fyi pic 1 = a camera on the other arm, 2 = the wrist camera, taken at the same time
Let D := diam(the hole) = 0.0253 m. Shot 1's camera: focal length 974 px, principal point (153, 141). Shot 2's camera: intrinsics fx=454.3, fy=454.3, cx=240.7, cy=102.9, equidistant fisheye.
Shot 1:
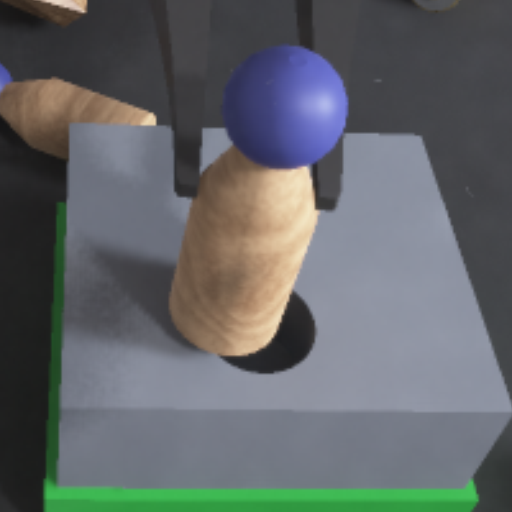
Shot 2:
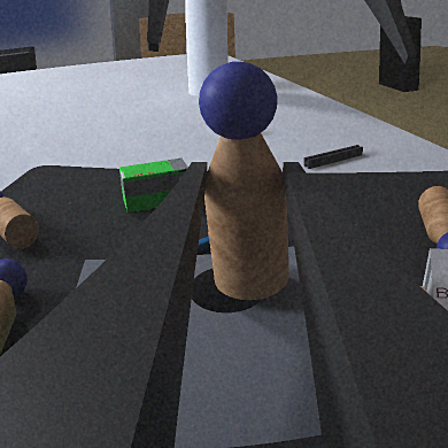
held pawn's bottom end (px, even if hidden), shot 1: (223, 309)
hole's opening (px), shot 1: (257, 322)
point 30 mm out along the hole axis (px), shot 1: (282, 231)
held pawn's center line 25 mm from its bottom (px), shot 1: (246, 233)
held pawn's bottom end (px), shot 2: (251, 278)
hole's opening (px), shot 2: (227, 287)
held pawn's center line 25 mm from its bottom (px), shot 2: (246, 210)
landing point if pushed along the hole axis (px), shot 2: (252, 286)
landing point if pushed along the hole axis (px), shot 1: (221, 319)
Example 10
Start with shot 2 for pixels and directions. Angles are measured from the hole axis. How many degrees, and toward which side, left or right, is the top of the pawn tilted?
2 degrees, left
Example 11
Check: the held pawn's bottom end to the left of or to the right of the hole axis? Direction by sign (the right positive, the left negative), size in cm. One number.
0.78
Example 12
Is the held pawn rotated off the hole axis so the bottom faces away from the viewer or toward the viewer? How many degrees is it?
0°
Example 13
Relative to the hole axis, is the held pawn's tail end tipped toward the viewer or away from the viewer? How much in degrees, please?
0°
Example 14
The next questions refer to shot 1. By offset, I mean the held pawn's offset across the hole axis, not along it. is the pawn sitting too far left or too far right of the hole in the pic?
too far left
